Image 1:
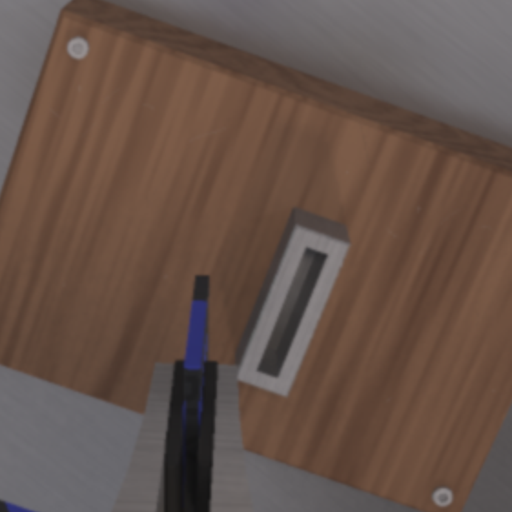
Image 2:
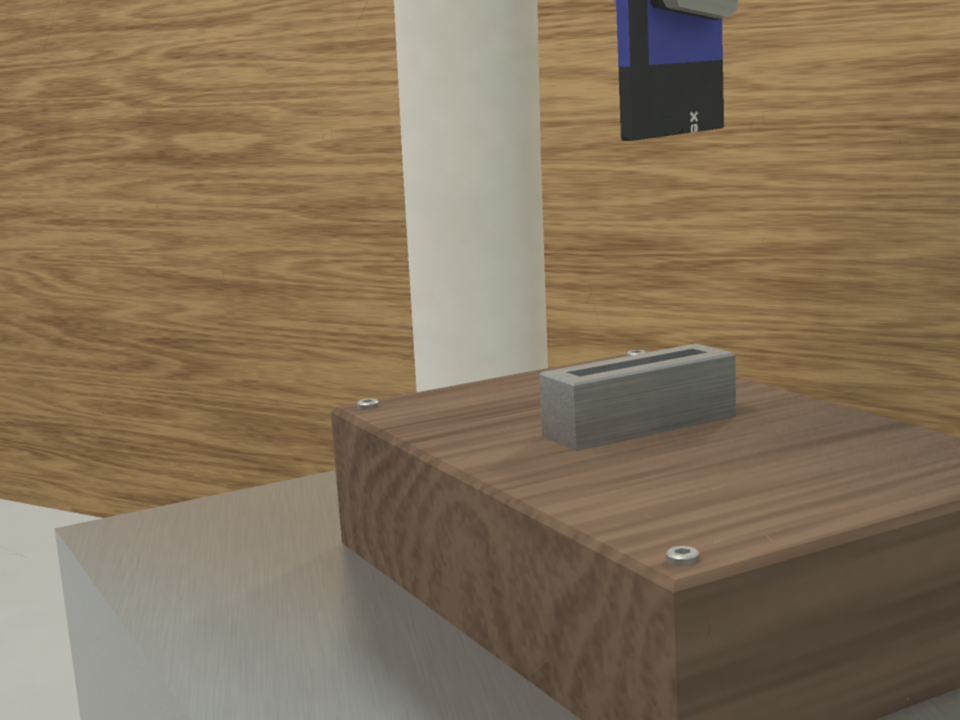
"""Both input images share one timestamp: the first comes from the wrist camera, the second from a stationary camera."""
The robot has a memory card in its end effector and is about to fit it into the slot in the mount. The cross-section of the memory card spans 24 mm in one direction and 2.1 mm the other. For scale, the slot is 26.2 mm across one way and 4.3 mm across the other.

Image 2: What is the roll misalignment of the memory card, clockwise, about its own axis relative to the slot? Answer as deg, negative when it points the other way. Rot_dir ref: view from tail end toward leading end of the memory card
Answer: -19
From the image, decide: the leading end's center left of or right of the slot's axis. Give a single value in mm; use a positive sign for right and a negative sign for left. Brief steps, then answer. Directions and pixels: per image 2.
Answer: Leading end at [674, 134], slot at [638, 362]
Gap along the axis ≈ 38.6 mm
Pushed straight in, it lands at [681, 385]
Its miss has a component of 42.2 px right
Scale that way ≈ 6.21 px/mm
Offset = 42.2 / 6.21 = 6.8 mm
So: 6.8
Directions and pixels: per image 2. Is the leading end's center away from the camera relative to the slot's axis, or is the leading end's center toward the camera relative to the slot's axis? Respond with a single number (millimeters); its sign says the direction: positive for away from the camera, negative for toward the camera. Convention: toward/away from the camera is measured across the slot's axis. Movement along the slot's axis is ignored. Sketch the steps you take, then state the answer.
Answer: Image 2: leading end at [674, 134], slot at [638, 362]
Image 1: leading end at [201, 349], slot at [291, 313]
Let g be the gap along the axis, d the offset away from image 2's camera, and s the offset to the right in image 2
s ≈ 6.8 mm
In image 2 it looks 33.8 mm out along the axis: 0.97 g + 0.22 d = 33.8
In image 1 it looks 4.2 mm out along the axis: 0.38 g + 0.81 d + 0.45 s = 4.2
Solving: g = 38.6 mm, d = -16.7 mm
So: -16.7
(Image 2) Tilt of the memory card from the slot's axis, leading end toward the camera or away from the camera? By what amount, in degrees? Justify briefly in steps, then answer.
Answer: If it were straight, the memory card would be seen about 87° from end-on
It's seen about 87° from end-on
Its tail end leans 87 - 87 = 0°
So: 0°
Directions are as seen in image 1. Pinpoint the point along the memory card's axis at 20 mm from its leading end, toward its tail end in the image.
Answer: [195, 410]
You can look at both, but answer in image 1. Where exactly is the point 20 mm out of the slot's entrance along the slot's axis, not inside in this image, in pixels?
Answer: [295, 359]
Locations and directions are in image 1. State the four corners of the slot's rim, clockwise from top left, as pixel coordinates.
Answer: [306, 246], [328, 254], [277, 378], [256, 371]
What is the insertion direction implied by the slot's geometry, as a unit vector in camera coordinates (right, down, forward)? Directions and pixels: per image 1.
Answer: [0.04, -0.23, 0.97]
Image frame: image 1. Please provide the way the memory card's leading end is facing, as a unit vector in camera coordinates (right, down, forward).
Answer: [0.04, -0.23, 0.97]
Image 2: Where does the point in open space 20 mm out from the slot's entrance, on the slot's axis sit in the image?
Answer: [634, 244]
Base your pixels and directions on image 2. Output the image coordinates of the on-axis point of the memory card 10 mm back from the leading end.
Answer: [672, 66]
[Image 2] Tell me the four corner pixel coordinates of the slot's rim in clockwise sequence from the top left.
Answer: [565, 372], [692, 348], [708, 352], [579, 376]
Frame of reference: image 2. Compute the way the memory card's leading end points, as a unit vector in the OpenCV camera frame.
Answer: [0.06, 0.97, 0.22]
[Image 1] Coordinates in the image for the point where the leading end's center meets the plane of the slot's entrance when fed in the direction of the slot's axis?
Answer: [209, 261]
